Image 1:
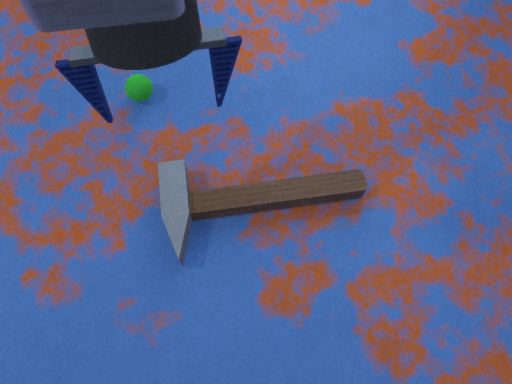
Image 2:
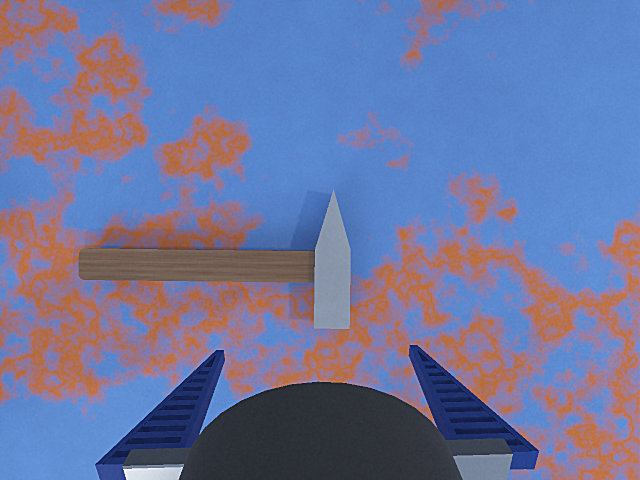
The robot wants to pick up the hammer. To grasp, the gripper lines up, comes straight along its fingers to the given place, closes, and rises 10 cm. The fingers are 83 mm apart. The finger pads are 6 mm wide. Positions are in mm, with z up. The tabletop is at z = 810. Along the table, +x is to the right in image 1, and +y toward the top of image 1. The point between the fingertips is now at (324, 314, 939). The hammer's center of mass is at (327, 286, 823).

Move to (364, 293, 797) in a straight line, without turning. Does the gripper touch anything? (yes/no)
yes
